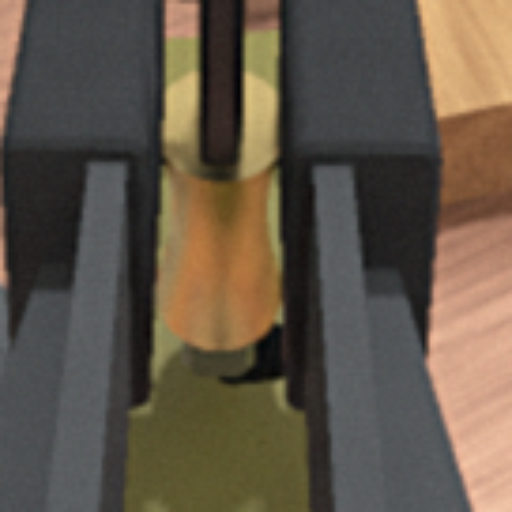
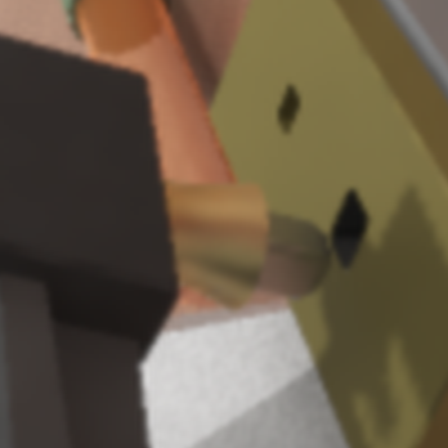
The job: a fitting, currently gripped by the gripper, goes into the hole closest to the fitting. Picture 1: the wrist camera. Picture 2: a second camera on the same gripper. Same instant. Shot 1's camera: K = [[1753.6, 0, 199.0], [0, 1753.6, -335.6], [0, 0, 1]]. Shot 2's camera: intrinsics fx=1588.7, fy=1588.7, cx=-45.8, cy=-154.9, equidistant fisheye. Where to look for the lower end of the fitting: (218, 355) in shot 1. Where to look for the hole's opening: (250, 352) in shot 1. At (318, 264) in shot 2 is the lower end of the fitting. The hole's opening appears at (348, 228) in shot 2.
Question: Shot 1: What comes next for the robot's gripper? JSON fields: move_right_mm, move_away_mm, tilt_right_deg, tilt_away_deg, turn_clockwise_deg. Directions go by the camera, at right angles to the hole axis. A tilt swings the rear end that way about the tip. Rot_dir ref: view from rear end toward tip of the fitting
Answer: {"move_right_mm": 2.8, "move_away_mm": 2.2, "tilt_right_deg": -3, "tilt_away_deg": -5, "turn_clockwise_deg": -4}
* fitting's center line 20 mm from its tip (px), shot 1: (220, 170)
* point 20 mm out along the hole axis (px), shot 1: (243, 186)
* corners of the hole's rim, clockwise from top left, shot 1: (211, 324), (283, 319), (291, 380), (216, 386)
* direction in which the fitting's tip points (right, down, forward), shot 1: [0.00, 0.90, 0.43]
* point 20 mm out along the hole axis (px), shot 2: (145, 200)
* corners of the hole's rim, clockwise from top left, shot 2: (351, 181), (371, 220), (346, 276), (327, 236)
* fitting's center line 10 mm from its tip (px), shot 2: (218, 240)
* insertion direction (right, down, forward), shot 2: [0.96, 0.20, 0.17]
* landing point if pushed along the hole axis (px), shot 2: (344, 267)
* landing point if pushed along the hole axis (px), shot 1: (219, 376)
